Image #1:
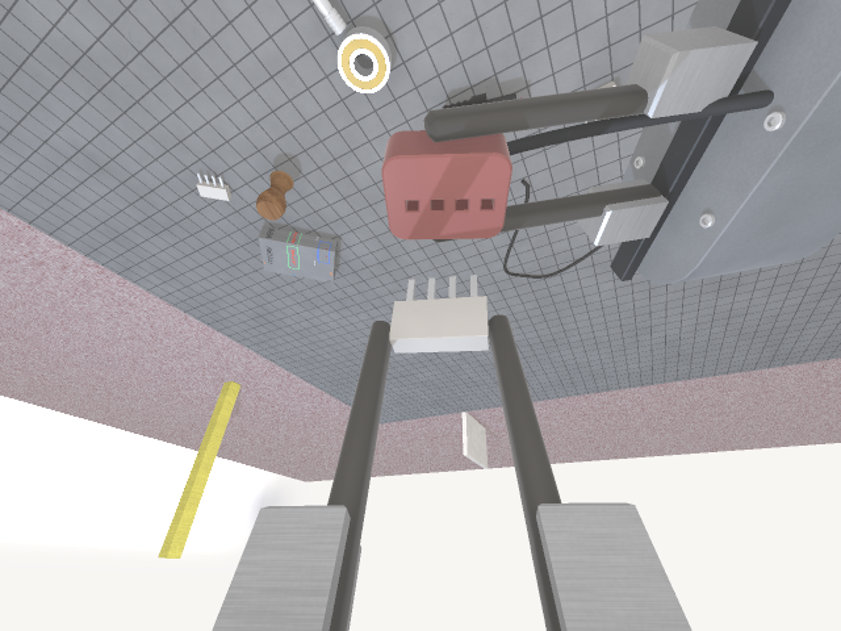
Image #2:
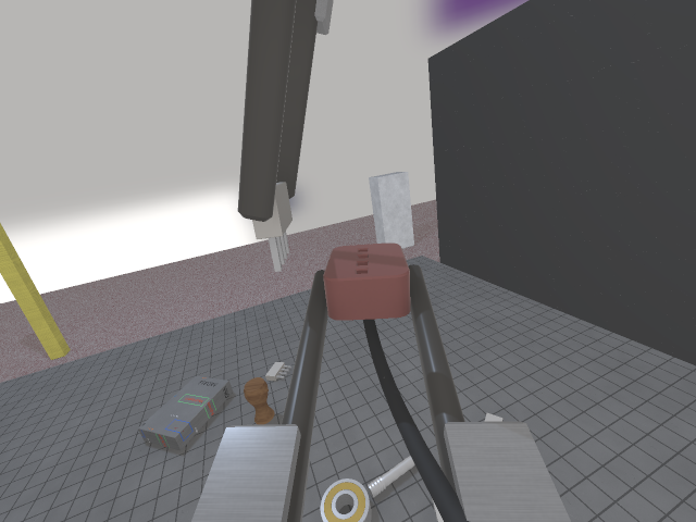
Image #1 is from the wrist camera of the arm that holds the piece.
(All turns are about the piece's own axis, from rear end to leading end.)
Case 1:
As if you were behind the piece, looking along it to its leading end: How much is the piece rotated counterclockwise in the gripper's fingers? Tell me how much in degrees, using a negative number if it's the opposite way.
5.2

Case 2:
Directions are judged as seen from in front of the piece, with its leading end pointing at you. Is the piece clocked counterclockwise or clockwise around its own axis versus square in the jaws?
Clockwise

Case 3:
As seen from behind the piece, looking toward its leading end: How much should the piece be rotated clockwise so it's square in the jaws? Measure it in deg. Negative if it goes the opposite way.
5.2

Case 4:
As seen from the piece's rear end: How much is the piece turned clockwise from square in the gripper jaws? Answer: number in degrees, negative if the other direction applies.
-5.2
